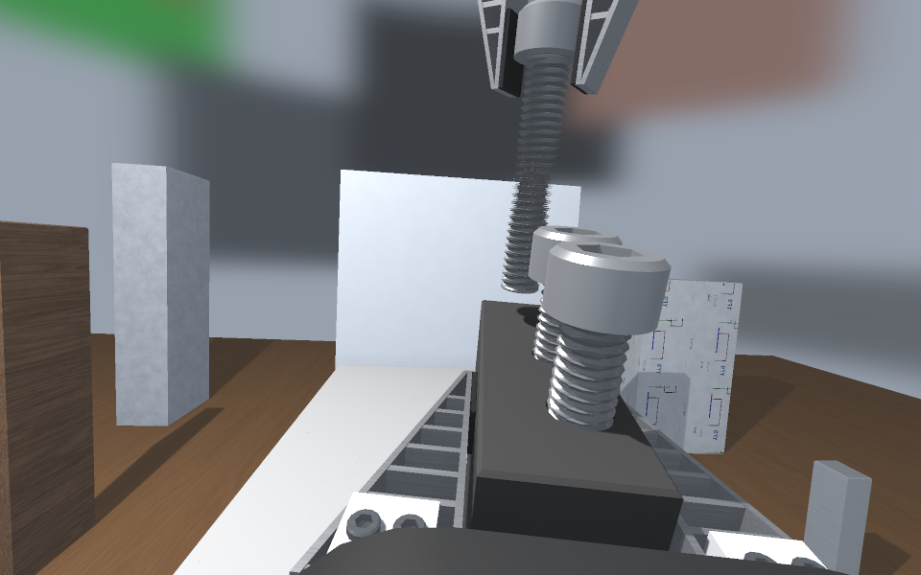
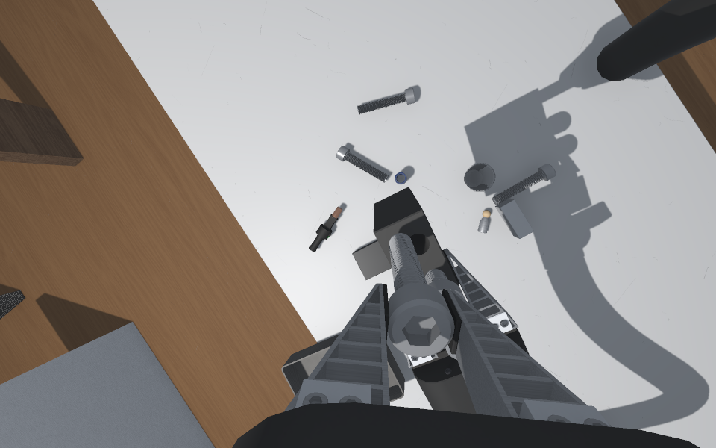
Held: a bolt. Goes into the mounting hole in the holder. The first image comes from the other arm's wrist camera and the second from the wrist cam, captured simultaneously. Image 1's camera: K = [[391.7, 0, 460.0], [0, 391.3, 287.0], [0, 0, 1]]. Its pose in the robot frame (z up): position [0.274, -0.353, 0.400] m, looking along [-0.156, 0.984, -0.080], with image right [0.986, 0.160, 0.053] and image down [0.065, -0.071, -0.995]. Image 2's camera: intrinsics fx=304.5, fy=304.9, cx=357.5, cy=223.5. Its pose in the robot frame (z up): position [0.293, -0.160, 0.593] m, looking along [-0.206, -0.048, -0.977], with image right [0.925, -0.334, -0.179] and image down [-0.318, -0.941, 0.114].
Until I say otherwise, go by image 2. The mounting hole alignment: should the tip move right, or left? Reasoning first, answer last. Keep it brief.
Tip at (400, 243), mounting hole at (418, 244)
Gap along the axis ≈ 9.9 mm
Pushed straight in, it lands at (399, 238)
Its miss has a component of 16.4 px left
Scale that way ≈ 1.42 px/mm
Offset = 16.4 / 1.42 = 11.5 mm
=> Right
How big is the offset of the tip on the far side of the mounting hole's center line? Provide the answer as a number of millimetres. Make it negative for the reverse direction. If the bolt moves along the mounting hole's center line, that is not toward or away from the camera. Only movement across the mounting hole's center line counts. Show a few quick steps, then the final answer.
Image 2: tip at (400, 243), mounting hole at (418, 244)
Image 1: tip at (519, 288), mounting hole at (544, 321)
Let g be the gap along the axis, d the offset away from image 2's camera, and s the offset to the right in image 2
s ≈ -11.5 mm
In image 2 it looks -4.6 mm out along the axis: 0.36 g + 0.93 d + 0.07 s = -4.6
In image 1 it looks 11.9 mm out along the axis: 0.94 g - 0.34 d + 0.01 s = 11.9
Solving: g = 9.9 mm, d = -7.9 mm
=> -7.9
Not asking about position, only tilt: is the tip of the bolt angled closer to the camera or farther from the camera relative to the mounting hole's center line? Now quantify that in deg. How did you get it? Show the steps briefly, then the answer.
If it were straight, the bolt would be seen about 20° from end-on
It's seen about 20° from end-on
Its rear end leans 20 - 20 = 0°
=> 0°
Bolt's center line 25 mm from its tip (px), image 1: (527, 227)
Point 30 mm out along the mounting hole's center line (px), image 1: (555, 245)
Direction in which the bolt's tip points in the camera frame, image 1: [-0.08, 0.96, 0.27]
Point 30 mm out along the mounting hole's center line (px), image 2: (424, 261)
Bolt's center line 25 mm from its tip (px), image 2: (403, 257)
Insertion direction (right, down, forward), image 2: [0.06, -0.28, 0.96]
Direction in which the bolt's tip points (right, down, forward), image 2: [0.05, -0.27, 0.96]
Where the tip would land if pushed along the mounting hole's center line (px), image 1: (516, 311)
